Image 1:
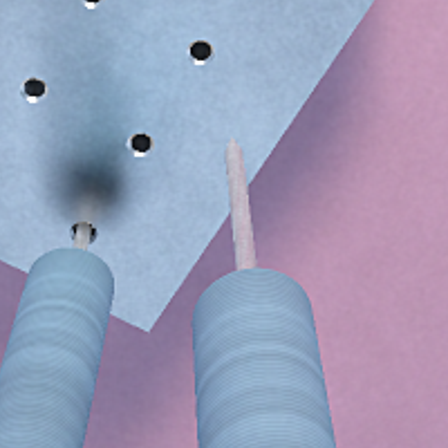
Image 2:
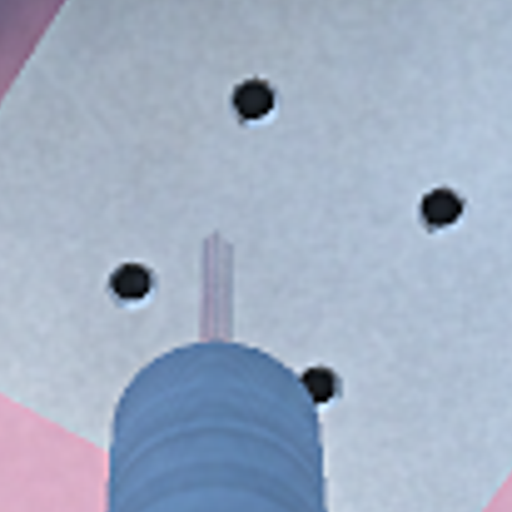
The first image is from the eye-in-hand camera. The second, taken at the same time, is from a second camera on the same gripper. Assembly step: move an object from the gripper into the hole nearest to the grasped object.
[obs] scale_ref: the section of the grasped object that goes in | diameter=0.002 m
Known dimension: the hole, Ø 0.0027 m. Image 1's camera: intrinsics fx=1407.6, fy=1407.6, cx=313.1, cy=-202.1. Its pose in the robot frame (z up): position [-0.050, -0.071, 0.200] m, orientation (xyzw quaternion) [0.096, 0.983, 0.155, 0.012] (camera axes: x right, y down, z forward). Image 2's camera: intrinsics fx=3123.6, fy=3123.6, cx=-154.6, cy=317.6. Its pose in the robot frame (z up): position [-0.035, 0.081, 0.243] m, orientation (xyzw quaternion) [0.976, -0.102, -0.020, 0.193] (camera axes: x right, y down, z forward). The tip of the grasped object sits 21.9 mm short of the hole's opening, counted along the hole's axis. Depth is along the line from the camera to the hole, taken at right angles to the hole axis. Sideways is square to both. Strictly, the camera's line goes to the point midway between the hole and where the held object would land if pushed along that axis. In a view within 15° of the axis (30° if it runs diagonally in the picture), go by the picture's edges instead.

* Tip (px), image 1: (232, 138)
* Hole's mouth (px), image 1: (200, 52)
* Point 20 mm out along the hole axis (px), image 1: (188, 137)
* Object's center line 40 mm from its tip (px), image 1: (260, 394)
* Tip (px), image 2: (215, 233)
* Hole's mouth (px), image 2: (254, 103)
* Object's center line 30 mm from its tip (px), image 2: (215, 433)
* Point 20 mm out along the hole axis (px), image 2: (294, 205)
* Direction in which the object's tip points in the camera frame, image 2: [0.11, -0.38, 0.92]
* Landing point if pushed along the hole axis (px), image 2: (180, 119)
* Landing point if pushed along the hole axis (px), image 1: (240, 44)
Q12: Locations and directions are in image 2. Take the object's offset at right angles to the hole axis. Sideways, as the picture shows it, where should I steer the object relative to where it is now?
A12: Further right
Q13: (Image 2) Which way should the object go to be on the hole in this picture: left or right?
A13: right
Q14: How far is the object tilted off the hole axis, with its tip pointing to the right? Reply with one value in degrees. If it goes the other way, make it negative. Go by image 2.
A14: 6
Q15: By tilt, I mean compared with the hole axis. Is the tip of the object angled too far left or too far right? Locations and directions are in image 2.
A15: Too far right
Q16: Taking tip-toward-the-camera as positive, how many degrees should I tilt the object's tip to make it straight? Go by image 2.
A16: 2 degrees
